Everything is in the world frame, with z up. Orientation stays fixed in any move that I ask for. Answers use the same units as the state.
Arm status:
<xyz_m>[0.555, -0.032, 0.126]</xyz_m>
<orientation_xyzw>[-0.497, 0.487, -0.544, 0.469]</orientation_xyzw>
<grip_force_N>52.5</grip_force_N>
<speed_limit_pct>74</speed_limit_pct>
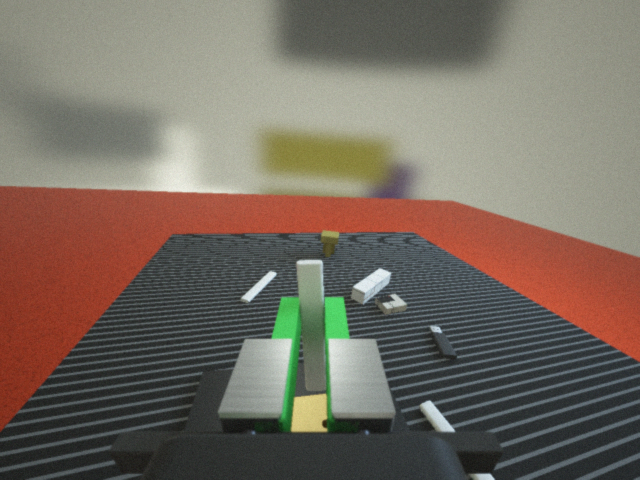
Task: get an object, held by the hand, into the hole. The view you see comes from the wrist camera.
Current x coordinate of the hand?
0.555 m
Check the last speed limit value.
74%
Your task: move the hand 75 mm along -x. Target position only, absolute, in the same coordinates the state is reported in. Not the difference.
[0.480, -0.032, 0.126]
